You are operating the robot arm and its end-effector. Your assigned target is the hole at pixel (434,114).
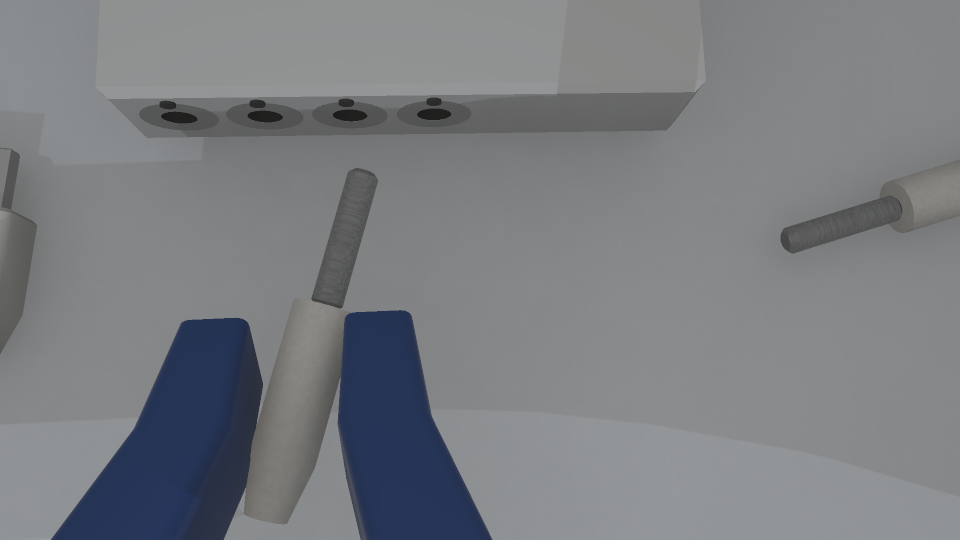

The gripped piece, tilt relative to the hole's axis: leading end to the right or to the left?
Right
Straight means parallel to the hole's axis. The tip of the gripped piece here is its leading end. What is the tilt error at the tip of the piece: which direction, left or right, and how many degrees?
Right, 16°
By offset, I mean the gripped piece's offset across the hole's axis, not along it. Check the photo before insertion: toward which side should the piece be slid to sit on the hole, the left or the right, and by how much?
The right, 9.3 mm
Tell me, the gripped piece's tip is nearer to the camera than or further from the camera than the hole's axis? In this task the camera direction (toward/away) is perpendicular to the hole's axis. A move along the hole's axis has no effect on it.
Nearer
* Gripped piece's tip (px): (364, 172)
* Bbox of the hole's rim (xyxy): [417, 108, 451, 120]
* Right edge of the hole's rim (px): (451, 114)
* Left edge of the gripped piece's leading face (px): (353, 169)
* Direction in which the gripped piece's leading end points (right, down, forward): [0.24, -0.95, 0.18]
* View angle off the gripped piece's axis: 75 degrees
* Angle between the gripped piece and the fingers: 42 degrees
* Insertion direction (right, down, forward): [-0.03, -0.98, 0.18]
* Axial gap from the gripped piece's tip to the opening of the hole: 9.7 mm
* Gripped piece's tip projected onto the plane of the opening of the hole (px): (363, 99)
